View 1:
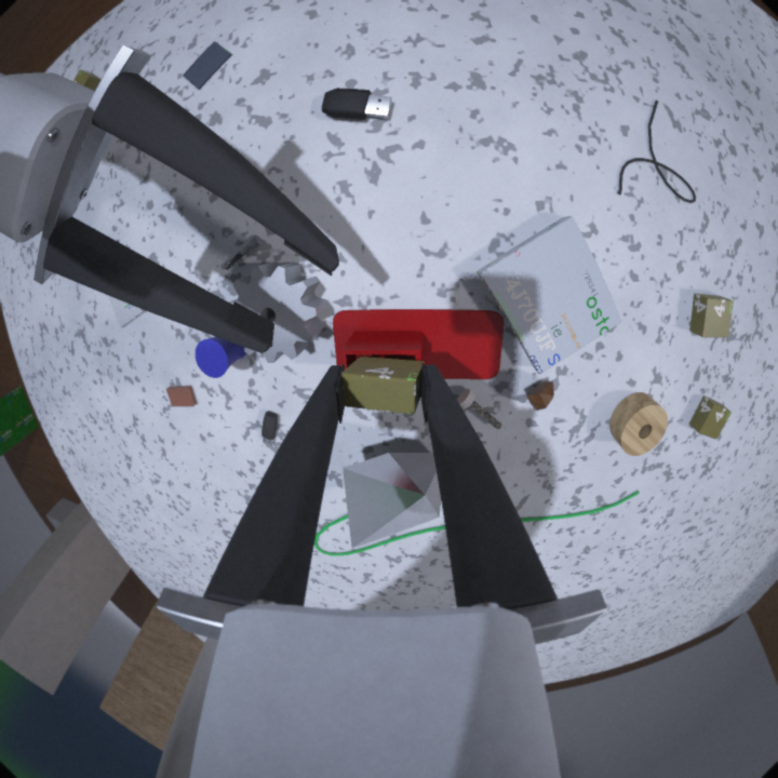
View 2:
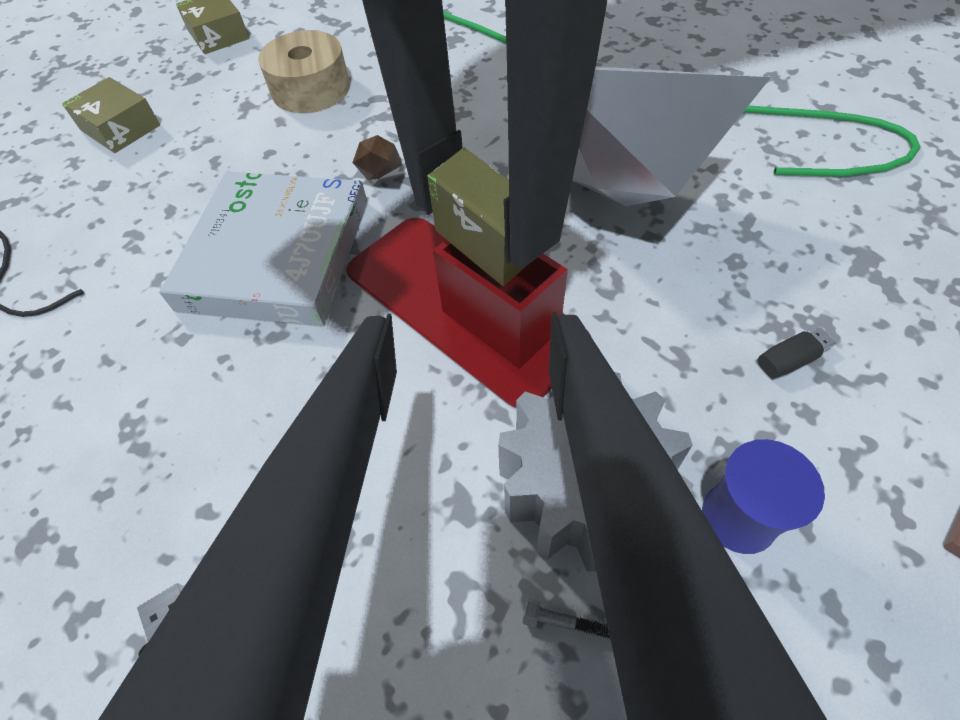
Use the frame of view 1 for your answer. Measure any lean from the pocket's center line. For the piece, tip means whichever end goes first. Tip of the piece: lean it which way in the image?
Left
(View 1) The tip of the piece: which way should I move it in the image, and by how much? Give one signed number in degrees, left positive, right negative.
8°
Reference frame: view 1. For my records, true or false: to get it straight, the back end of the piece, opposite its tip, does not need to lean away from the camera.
False
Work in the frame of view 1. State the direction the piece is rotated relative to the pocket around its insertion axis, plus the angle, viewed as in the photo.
clockwise, 2°
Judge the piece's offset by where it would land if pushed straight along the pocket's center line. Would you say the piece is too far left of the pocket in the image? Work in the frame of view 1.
No
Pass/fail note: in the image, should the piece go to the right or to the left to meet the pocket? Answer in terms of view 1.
To the left
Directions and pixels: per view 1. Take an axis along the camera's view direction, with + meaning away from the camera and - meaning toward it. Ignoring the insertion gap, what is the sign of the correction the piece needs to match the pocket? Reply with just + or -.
+
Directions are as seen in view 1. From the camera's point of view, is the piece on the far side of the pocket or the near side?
The near side
